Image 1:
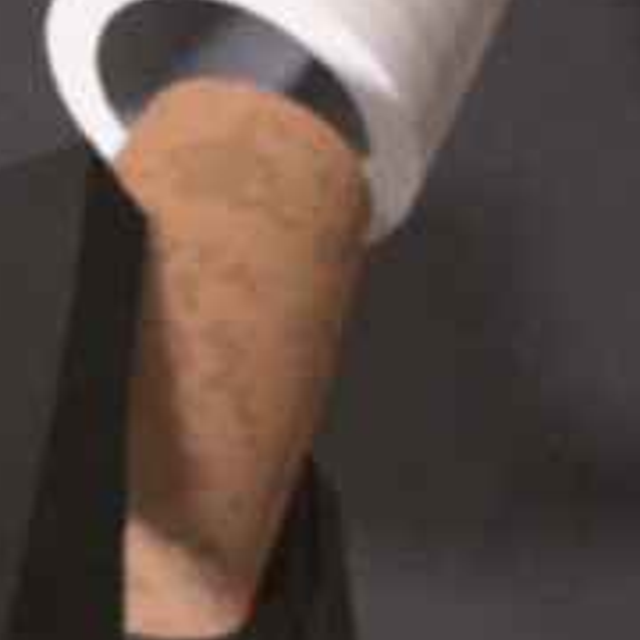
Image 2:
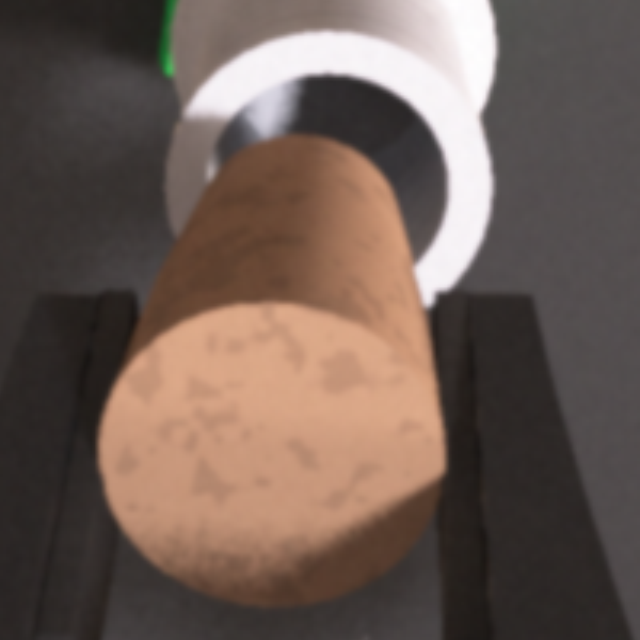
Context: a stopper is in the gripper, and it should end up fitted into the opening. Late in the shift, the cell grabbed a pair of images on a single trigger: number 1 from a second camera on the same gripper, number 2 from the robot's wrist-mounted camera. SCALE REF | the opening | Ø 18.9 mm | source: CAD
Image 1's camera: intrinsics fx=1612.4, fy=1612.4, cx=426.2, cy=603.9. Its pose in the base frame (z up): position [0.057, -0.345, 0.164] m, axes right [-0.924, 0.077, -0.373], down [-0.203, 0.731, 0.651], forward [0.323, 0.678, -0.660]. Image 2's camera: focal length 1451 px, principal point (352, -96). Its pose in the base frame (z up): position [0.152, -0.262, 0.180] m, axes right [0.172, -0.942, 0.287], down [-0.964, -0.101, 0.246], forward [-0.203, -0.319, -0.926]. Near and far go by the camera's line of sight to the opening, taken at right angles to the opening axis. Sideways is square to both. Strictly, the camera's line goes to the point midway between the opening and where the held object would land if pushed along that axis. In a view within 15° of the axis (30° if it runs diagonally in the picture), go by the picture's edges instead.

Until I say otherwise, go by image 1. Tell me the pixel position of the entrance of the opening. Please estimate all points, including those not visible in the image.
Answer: (232, 115)

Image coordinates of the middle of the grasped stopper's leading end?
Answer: (257, 173)

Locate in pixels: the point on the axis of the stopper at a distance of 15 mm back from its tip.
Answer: (170, 359)

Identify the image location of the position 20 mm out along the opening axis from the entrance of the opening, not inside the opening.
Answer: (98, 356)

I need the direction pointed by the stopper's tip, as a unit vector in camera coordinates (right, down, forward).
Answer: [0.30, -0.85, 0.44]

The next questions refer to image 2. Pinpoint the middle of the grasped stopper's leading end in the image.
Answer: (298, 229)

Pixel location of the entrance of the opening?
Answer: (328, 188)

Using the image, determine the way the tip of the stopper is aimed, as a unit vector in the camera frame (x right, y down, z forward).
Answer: [0.02, -0.24, 0.97]

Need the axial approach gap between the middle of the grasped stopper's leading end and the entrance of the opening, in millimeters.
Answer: 3

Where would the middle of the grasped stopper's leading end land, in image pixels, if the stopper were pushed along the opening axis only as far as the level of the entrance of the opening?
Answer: (299, 213)

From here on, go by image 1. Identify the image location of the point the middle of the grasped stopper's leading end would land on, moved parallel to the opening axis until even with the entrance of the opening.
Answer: (274, 141)

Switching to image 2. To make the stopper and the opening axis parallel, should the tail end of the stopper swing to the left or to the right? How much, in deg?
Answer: 1° right

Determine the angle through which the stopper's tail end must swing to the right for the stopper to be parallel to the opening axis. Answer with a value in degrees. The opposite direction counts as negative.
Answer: 1

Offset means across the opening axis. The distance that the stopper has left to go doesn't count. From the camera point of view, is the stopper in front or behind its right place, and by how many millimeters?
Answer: Behind, 2 mm

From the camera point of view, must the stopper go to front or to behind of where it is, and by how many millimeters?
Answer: To front, 2 mm

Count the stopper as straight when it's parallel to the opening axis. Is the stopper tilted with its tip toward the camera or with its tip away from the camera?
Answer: It's tilted 2° with its tip toward the camera.

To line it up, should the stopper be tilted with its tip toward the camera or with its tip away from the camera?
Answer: Tilt it 2° with its tip away from the camera.

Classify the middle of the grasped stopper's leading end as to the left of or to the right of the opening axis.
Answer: left

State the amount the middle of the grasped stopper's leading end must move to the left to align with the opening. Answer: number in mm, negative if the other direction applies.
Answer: -2
